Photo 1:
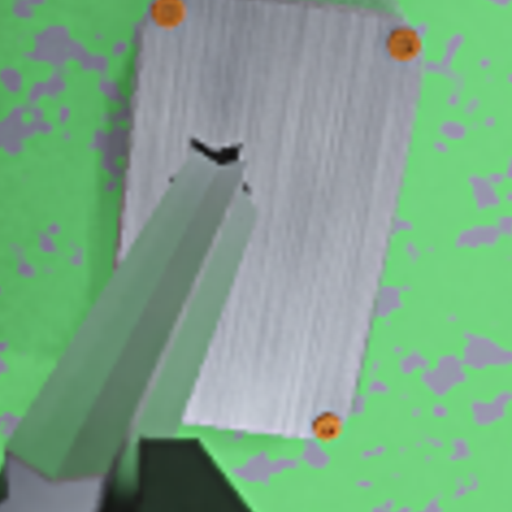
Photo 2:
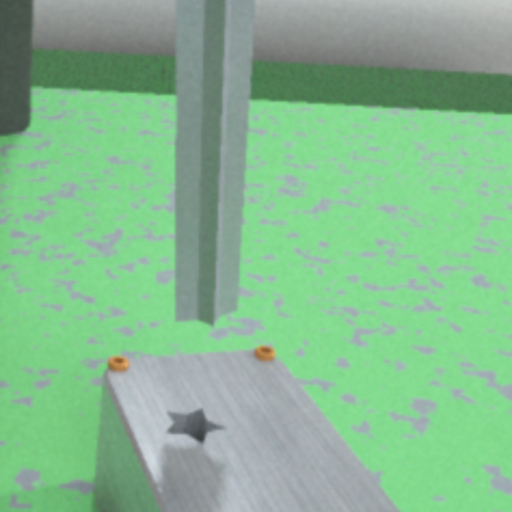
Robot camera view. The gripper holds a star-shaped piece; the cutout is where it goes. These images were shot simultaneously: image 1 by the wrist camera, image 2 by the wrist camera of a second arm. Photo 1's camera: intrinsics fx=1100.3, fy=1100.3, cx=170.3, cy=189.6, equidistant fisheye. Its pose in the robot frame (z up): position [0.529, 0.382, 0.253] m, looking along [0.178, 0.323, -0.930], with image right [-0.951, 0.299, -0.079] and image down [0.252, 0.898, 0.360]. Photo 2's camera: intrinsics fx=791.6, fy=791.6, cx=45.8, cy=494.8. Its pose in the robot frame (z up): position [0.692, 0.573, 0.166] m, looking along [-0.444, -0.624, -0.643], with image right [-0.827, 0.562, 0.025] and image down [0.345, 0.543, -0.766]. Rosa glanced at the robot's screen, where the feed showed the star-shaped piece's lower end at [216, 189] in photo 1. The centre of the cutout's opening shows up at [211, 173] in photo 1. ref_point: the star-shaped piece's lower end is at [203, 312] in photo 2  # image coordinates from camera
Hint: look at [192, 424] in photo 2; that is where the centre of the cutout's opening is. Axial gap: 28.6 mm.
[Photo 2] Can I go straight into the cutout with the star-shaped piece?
No. Tilt the star-shaped piece's back end 7° right, pivoting on its tip. Move the star-shaped piece 2.1 mm right and 7.6 mm toward the camera. Then slide it straight in.
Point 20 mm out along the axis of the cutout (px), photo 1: [206, 211]
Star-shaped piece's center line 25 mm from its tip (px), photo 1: [190, 241]
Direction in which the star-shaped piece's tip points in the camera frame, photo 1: [0.20, -0.31, 0.93]
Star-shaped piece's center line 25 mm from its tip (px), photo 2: [205, 214]
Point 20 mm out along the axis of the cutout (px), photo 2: [203, 359]
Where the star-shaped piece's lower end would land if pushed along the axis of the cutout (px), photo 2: [187, 408]
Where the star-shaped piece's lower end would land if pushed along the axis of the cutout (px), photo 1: [222, 137]
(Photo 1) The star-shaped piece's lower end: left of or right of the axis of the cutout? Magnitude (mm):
Right, 1.3 mm
